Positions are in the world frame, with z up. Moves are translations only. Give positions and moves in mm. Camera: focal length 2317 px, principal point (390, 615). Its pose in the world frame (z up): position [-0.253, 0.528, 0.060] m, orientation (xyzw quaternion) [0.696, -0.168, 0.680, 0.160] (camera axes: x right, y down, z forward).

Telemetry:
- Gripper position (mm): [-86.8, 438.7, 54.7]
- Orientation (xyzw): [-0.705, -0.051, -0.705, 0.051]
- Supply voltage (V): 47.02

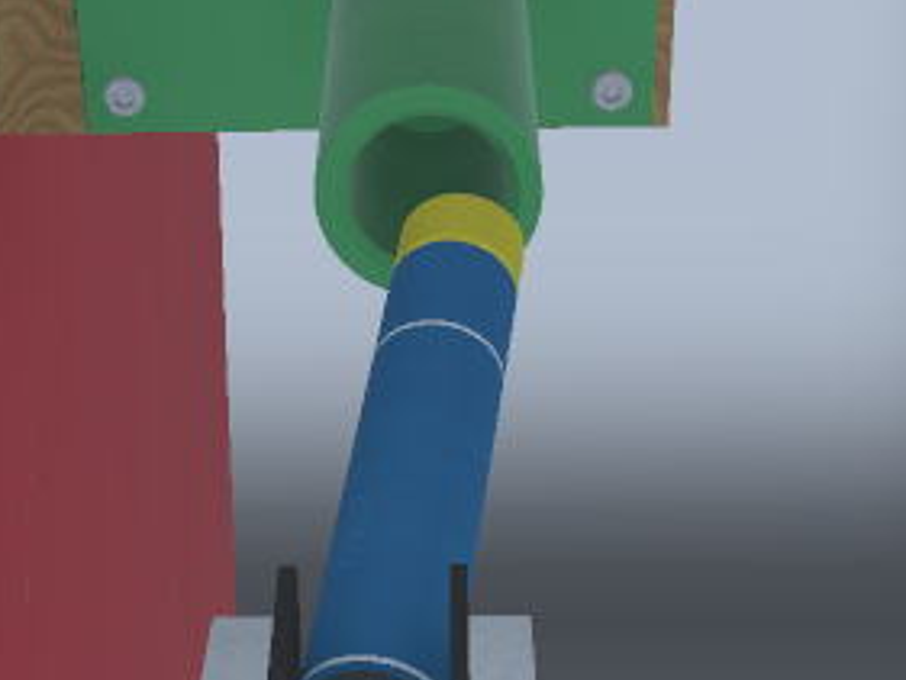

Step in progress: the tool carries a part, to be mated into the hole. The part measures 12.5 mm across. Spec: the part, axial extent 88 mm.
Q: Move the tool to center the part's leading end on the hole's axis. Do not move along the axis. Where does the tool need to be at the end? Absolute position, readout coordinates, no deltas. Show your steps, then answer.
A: Now at [-86.8, 438.7, 54.7]
Move by [-0.2, 1.5, -3.5]
x: -86.8 - 0.2 = -87.0
y: 438.7 + 1.5 = 440.2
z: 54.7 - 3.5 = 51.2
Final answer: [-87.0, 440.2, 51.2]
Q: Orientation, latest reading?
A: [-0.705, -0.051, -0.705, 0.051]
